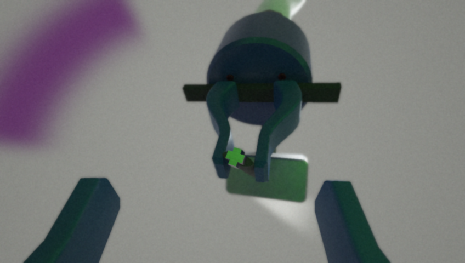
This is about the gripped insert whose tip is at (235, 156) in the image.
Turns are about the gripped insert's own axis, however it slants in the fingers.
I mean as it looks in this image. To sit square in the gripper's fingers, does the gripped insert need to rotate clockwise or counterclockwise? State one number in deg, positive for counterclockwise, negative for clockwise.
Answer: +13.9

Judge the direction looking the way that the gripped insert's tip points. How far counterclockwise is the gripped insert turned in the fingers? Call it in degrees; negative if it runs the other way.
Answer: +13.9
